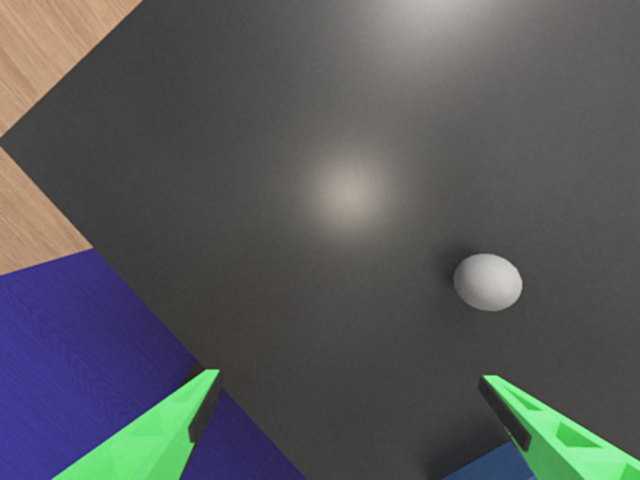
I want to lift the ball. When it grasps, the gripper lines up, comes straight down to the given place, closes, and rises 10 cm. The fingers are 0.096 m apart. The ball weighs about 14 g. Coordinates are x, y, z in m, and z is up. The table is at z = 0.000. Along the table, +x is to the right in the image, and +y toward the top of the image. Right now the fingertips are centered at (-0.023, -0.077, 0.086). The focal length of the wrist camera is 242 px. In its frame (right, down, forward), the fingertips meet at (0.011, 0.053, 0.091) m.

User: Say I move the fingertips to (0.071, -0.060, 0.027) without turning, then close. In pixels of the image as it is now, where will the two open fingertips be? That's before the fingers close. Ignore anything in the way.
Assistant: (419, 276) and (584, 278)

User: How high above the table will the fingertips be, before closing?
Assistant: 0.027 m

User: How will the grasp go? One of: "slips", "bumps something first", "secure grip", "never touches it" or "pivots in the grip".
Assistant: slips
